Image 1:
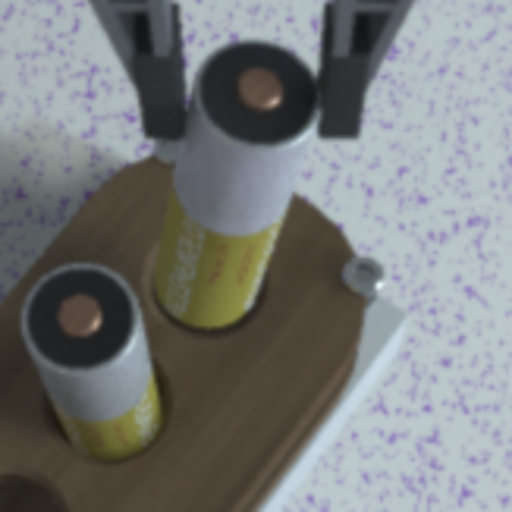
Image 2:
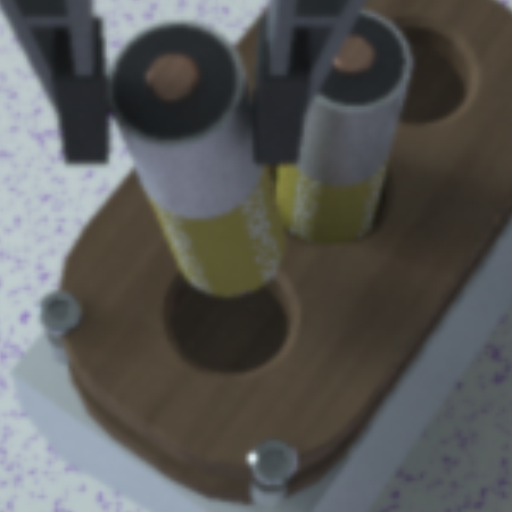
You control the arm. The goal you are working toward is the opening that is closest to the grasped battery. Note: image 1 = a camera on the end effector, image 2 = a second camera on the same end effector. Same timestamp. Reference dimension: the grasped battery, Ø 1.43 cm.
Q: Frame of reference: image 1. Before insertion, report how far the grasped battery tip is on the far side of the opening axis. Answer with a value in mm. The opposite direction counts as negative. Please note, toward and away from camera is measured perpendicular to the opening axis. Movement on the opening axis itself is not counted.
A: -4.9
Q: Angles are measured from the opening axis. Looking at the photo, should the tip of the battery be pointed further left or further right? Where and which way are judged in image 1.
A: It should be pointed further right.
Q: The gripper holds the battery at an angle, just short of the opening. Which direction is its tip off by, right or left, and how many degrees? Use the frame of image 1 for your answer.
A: Left, 8 degrees
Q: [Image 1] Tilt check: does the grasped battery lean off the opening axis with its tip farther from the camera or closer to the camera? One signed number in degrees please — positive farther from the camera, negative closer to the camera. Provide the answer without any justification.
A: -3
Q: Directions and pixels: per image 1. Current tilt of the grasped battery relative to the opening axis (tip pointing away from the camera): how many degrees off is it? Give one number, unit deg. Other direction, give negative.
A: -3
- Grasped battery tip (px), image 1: (205, 280)
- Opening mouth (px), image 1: (205, 279)
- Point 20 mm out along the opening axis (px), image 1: (201, 226)
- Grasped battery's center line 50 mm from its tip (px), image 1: (258, 92)
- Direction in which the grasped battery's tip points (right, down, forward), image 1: [-0.14, 0.50, 0.86]
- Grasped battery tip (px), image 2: (230, 244)
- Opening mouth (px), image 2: (231, 313)
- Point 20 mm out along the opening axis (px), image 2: (235, 256)
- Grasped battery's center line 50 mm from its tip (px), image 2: (174, 80)
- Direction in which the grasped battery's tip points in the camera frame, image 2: [0.14, 0.38, 0.91]
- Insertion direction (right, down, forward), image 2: [0.00, 0.45, 0.89]
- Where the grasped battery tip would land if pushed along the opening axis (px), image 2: (228, 280)
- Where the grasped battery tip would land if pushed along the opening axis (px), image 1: (207, 310)
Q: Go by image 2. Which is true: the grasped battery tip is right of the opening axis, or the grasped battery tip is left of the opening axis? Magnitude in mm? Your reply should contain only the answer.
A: Left, 0.8 mm
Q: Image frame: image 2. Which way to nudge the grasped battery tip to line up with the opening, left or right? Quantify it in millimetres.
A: Right, 0.8 mm
